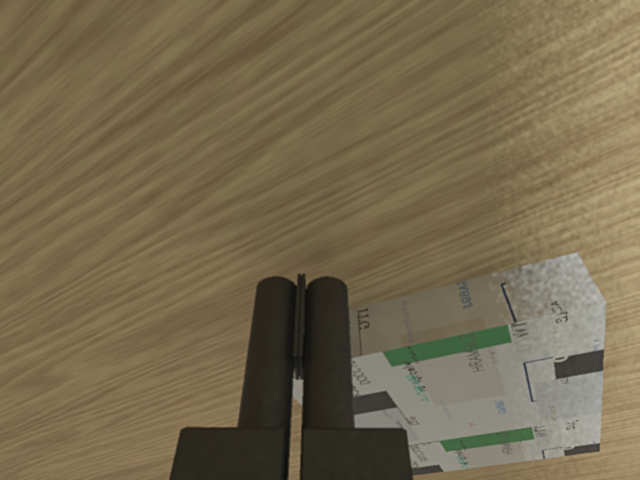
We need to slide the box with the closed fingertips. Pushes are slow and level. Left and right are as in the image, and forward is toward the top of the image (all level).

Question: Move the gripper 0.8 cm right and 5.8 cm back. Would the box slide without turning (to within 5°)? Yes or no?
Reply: No
